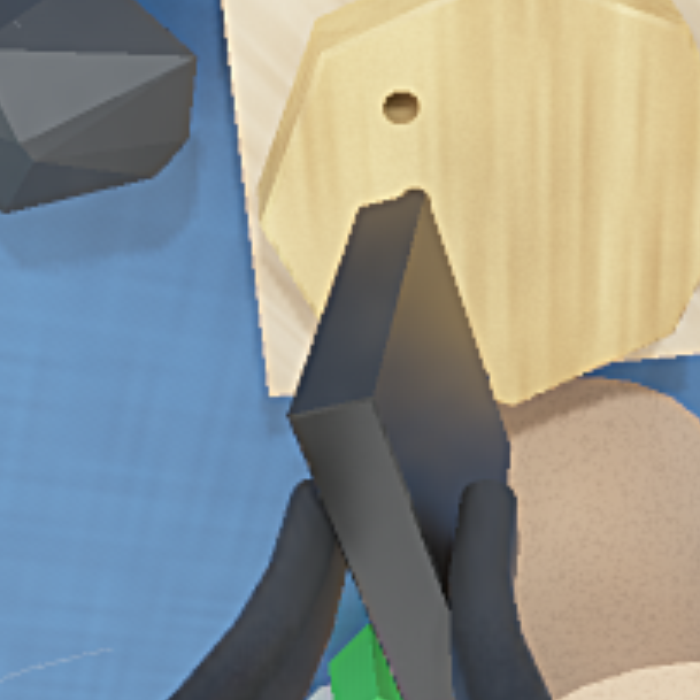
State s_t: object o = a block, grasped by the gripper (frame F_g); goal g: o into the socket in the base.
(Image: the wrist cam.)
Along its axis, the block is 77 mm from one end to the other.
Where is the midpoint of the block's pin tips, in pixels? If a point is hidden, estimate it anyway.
(445, 292)
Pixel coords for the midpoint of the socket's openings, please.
(406, 193)
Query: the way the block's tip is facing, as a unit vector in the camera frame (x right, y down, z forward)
[0.01, -0.48, 0.88]
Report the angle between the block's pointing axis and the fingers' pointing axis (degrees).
0.0
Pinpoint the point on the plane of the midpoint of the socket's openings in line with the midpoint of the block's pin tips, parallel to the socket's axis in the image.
(425, 207)
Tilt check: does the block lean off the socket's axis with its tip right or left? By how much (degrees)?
10.7° right
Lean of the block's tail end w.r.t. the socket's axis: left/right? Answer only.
Left
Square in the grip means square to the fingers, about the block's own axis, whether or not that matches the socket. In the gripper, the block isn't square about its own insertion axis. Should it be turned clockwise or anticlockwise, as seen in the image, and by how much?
clockwise, 15.1°
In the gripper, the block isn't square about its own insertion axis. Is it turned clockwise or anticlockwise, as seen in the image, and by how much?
anticlockwise, 15.1°
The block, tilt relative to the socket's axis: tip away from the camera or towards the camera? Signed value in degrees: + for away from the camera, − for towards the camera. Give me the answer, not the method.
8.1
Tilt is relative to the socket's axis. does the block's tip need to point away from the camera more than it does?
no
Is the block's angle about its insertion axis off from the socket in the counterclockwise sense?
Yes.
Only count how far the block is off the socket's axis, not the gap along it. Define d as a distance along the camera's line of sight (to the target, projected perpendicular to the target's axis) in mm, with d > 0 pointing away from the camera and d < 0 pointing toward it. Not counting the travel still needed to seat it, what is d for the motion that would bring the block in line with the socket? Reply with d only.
-3.7
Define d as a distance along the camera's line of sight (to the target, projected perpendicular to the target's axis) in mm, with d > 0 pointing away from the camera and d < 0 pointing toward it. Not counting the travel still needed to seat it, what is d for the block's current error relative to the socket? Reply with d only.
3.7
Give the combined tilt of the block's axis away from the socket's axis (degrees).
13.4
